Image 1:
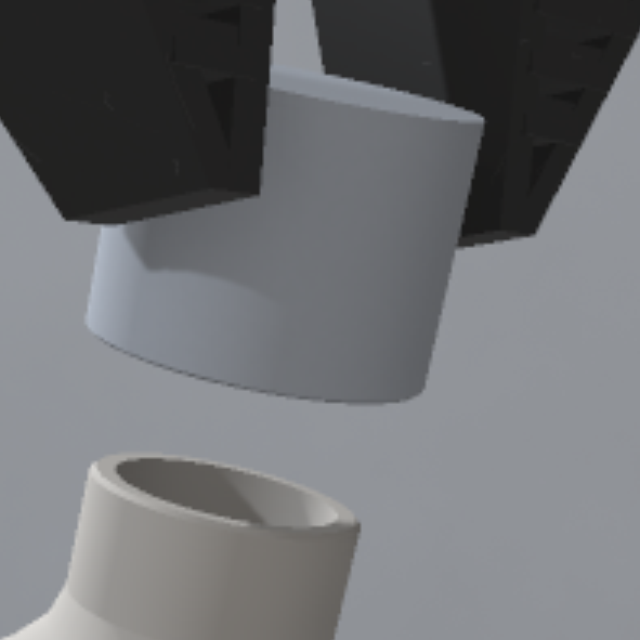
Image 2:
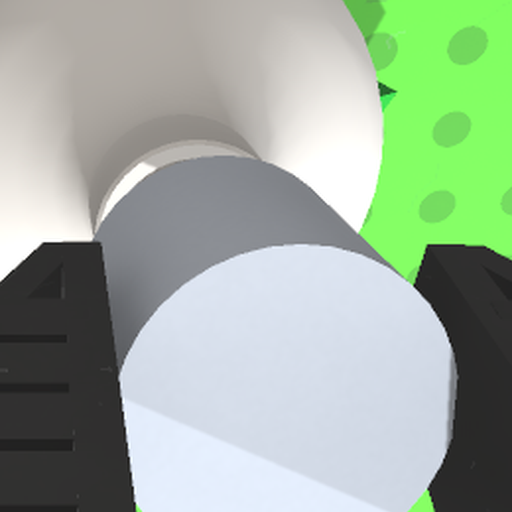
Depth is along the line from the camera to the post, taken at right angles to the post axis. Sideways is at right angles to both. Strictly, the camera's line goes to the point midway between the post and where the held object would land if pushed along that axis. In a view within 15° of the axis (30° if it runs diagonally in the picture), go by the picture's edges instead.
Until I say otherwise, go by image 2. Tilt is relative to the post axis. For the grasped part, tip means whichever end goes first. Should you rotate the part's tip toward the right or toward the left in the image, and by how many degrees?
Toward the right, 3°

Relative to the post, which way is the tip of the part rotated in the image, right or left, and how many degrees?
Left, 3 degrees
